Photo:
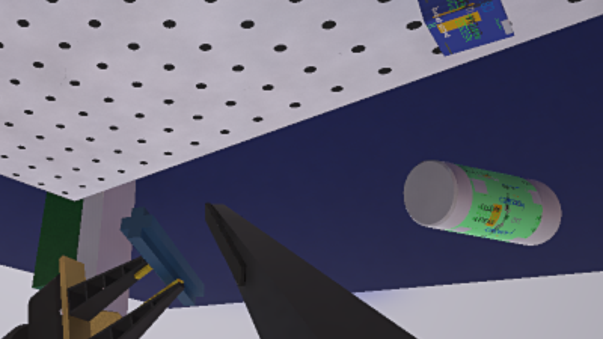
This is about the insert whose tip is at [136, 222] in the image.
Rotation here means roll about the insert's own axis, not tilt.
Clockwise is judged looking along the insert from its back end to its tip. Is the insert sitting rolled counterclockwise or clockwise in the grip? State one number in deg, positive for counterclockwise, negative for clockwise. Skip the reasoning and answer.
18
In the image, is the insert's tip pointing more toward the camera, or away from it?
toward
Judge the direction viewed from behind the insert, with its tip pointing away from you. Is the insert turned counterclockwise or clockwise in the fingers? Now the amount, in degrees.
counterclockwise, 18°
